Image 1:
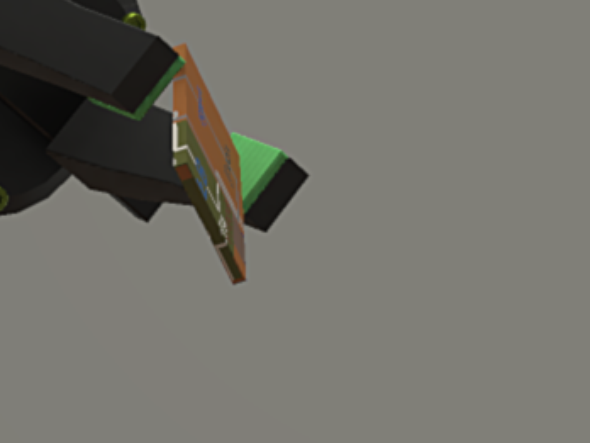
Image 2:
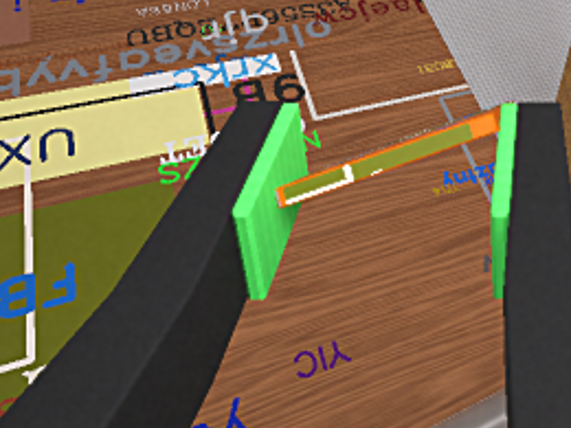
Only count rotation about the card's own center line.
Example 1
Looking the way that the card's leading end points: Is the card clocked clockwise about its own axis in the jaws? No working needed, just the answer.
no
